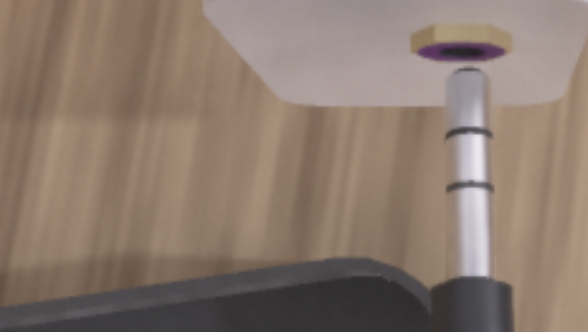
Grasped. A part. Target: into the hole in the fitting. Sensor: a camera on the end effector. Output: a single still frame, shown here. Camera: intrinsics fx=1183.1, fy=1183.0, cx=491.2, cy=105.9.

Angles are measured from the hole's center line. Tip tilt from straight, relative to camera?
13° away from the camera.
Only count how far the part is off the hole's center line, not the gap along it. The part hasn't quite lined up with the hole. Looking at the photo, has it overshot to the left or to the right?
It has overshot to the right.
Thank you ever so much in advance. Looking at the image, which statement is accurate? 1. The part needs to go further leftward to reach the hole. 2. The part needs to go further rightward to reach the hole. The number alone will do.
1
